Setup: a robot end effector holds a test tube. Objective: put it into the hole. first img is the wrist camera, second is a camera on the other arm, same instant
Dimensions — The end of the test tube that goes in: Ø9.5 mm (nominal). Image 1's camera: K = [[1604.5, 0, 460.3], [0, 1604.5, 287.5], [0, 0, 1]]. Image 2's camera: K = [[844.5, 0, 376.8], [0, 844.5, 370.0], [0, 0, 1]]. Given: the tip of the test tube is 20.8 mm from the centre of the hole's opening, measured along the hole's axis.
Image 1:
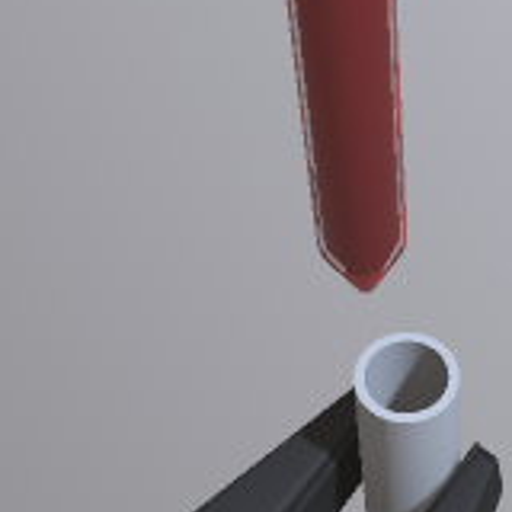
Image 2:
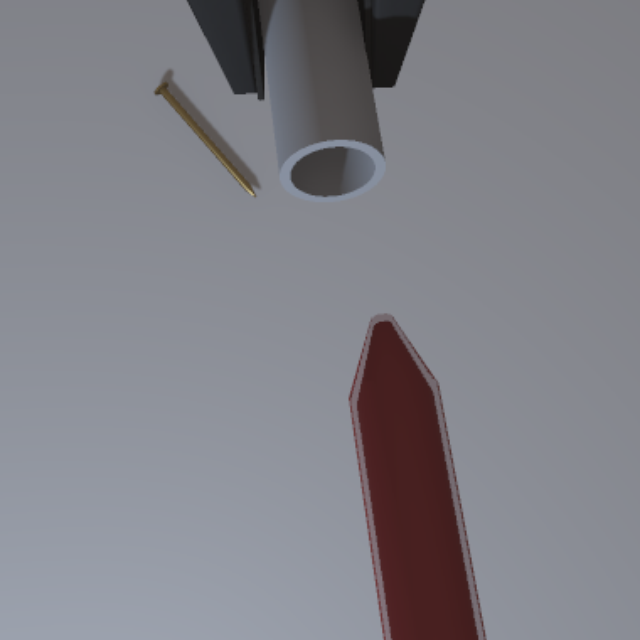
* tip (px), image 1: (365, 284)
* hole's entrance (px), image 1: (406, 376)
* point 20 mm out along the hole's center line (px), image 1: (402, 281)
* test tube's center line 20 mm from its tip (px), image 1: (356, 168)
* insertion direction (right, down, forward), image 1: [-0.01, 0.57, 0.82]
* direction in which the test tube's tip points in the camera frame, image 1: [0.00, 0.57, 0.82]
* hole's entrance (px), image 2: (333, 172)
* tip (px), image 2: (381, 318)
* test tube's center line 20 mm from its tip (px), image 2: (411, 501)
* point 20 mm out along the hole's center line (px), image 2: (355, 325)
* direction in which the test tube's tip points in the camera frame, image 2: [-0.15, -0.92, 0.35]
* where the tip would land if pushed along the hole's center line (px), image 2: (355, 155)
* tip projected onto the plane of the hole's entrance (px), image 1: (373, 383)
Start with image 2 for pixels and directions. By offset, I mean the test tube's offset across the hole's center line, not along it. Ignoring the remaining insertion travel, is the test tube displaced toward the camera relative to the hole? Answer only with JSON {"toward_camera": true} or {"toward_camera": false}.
{"toward_camera": true}
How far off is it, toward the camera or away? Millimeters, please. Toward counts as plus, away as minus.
+3 mm
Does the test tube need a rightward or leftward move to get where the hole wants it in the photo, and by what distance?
Leftward, 3 mm
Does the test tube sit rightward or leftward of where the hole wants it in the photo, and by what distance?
Rightward, 3 mm
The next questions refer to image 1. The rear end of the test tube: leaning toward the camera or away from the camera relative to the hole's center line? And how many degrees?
0°
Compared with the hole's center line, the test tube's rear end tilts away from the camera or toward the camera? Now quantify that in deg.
0°
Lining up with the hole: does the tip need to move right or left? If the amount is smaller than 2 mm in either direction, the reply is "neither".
right
